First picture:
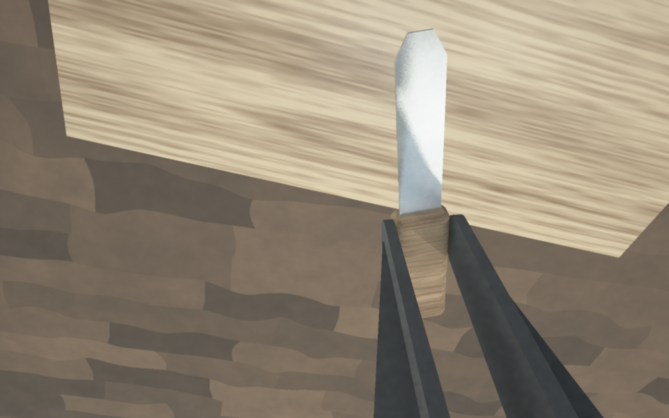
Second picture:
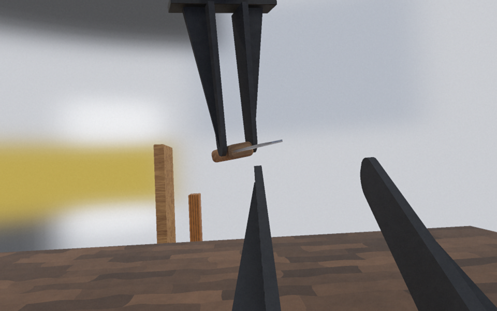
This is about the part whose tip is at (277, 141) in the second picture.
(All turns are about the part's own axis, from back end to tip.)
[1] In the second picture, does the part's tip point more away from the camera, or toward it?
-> toward
